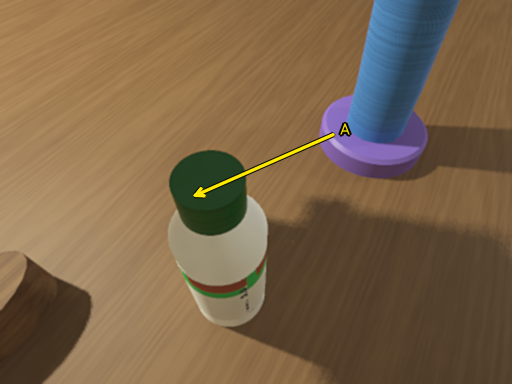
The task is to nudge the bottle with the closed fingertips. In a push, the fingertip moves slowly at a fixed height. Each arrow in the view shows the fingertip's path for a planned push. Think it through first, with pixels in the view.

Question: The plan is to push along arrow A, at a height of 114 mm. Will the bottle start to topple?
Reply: Center of mass: (223, 257)
Path: (333, 134) to (195, 195)
The push is 114 mm up, and the edge of the base is 22 mm past the center of mass.
Tipping takes table friction over about 0.2, and most tables have more.
Answer: Yes.
